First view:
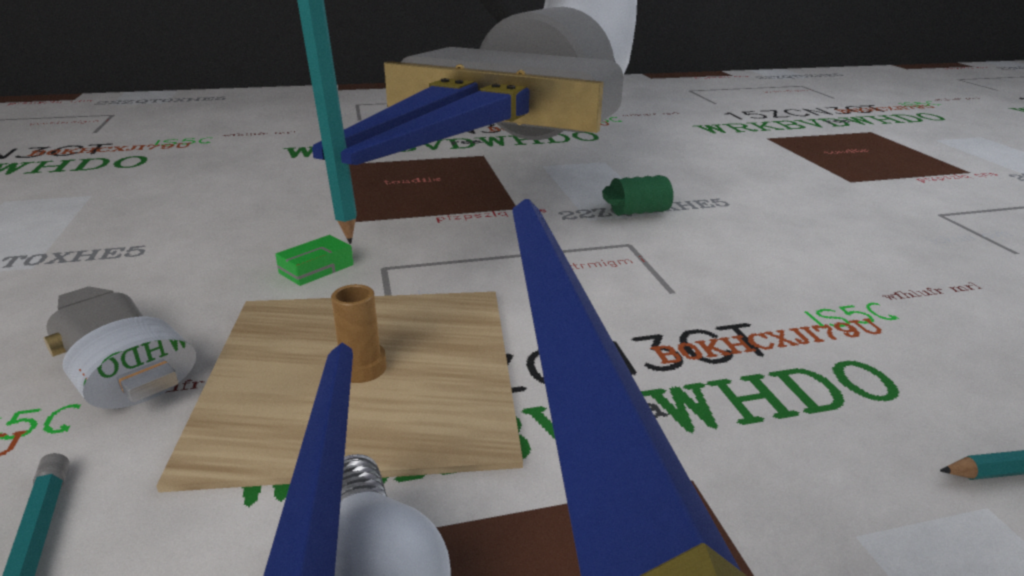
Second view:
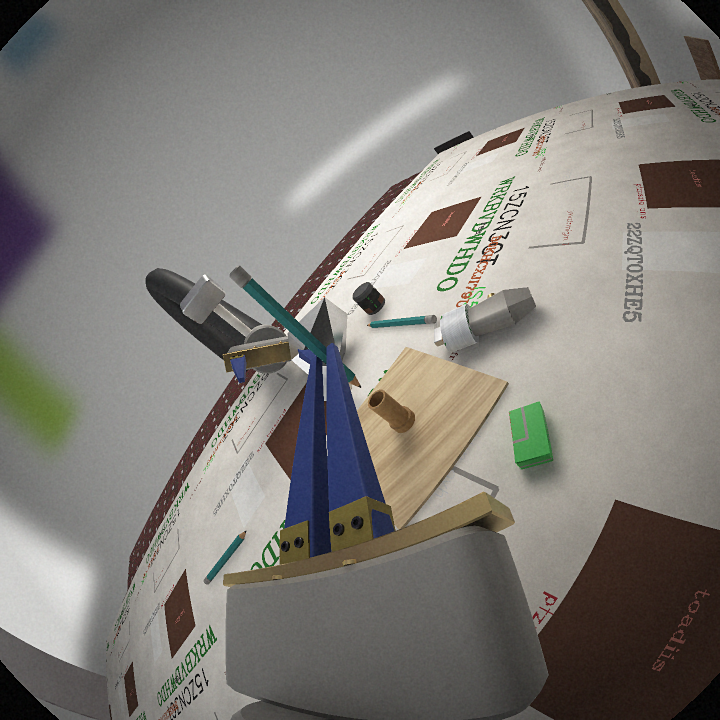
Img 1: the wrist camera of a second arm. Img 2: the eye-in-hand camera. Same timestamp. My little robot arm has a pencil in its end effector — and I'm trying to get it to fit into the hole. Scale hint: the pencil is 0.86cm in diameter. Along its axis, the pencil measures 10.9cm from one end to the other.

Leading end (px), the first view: (350, 243)
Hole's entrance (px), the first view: (352, 293)
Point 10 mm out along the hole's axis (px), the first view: (350, 271)
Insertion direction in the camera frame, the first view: [-0.02, 0.87, 0.49]
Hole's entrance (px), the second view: (376, 398)
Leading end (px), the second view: (361, 387)
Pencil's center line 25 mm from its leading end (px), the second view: (335, 364)
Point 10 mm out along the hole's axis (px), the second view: (367, 391)
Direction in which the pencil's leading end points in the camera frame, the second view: [0.63, 0.62, 0.48]
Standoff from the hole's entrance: 19.5 mm
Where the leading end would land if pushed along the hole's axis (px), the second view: (379, 401)
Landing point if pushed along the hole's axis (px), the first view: (355, 287)
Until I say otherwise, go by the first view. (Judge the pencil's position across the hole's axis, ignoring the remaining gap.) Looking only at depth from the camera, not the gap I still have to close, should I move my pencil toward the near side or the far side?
Toward the near side.
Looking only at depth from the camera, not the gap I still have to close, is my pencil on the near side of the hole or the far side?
It's on the far side.
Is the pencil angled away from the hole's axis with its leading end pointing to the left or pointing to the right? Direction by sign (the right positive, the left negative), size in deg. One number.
2
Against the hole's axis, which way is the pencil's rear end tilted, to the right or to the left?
Left
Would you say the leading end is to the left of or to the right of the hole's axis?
Right
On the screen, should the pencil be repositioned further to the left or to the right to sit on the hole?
It should be repositioned further to the left.
